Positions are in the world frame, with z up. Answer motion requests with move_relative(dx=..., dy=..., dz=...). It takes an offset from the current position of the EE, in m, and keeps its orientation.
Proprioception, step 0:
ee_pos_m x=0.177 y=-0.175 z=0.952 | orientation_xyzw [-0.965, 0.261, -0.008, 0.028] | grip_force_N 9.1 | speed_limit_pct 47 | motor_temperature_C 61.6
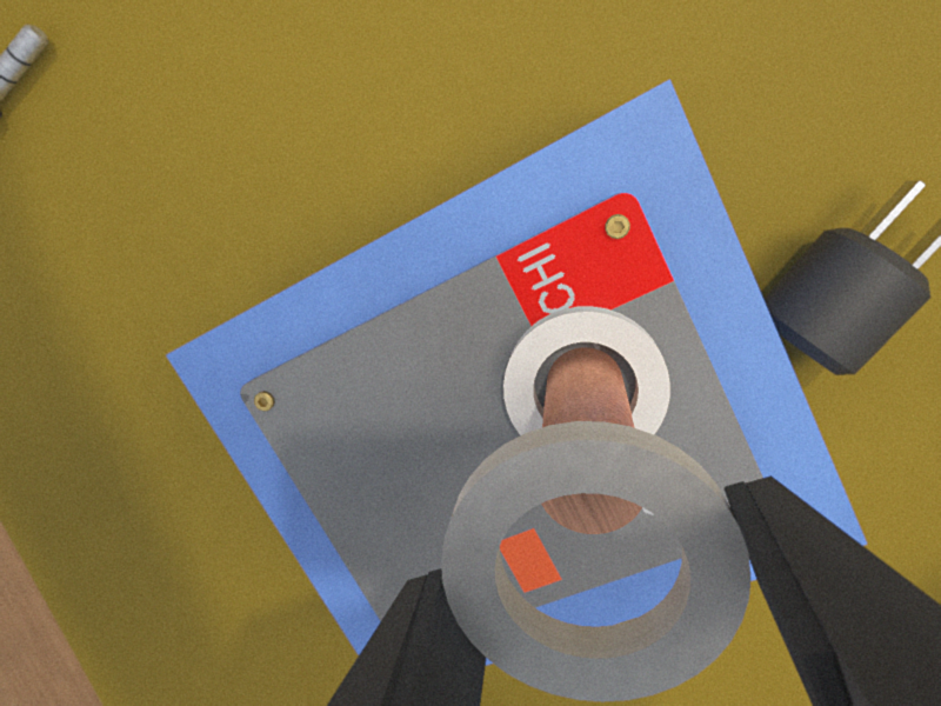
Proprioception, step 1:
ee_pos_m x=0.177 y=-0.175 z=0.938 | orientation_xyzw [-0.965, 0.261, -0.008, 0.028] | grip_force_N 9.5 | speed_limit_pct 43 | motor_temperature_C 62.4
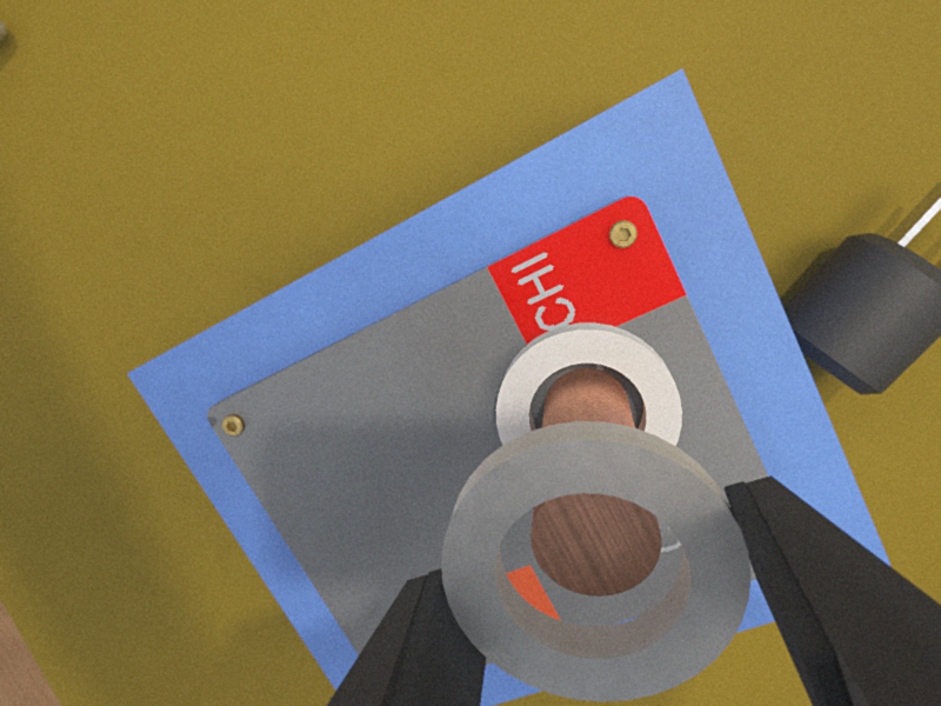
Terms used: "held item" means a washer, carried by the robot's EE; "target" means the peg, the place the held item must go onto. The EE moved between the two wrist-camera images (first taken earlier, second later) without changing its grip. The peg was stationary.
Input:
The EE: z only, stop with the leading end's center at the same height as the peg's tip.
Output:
move_relative(dx=0.000, dy=0.000, dz=-0.003)
